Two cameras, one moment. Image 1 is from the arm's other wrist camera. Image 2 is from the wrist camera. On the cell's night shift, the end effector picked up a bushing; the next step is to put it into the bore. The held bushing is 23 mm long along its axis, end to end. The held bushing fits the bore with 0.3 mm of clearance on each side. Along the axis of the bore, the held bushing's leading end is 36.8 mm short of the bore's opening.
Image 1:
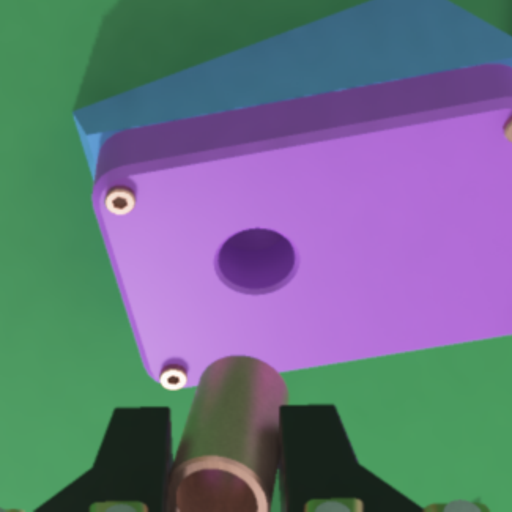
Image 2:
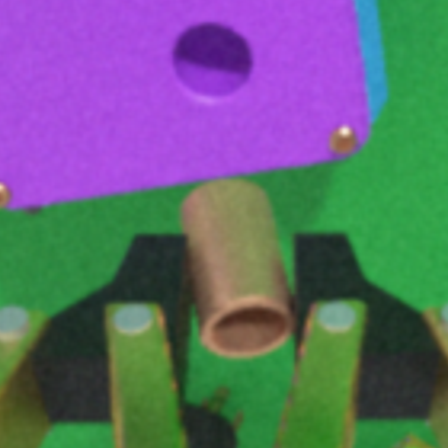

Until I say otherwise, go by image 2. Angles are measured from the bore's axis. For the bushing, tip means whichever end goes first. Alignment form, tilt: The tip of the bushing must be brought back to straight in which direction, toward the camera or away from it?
The tip must be brought back 9° away from the camera.
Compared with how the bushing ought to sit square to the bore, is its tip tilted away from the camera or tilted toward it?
Toward it
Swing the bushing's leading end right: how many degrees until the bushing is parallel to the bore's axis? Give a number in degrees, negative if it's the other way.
13
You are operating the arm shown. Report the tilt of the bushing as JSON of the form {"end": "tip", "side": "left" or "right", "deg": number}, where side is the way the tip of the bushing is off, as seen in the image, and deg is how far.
{"end": "tip", "side": "left", "deg": 13}
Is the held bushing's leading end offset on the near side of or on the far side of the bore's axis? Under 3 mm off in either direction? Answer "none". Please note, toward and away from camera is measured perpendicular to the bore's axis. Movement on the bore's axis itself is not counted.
Far side
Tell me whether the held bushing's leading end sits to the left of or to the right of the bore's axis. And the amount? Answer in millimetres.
5.0 mm right
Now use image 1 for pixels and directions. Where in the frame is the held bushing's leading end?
(243, 394)
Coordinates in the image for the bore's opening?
(256, 261)
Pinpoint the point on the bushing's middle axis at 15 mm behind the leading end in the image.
(226, 463)
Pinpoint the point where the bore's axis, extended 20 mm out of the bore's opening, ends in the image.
(264, 339)
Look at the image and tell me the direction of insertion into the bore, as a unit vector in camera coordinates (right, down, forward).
[-0.03, -0.49, 0.87]
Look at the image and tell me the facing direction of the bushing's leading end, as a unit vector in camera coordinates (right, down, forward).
[0.17, -0.32, 0.93]
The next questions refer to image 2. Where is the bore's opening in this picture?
(212, 64)
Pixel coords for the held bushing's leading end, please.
(225, 211)
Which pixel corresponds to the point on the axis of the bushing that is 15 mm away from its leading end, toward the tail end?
(240, 287)
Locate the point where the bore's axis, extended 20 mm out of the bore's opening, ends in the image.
(203, 123)
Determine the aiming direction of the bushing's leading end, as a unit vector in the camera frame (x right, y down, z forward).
[-0.19, -0.79, 0.58]
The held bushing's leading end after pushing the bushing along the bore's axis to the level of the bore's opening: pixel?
(237, 91)
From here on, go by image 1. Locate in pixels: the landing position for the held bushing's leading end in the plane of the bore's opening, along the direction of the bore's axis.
(233, 239)
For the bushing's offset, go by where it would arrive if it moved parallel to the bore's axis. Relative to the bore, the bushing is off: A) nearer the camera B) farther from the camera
A
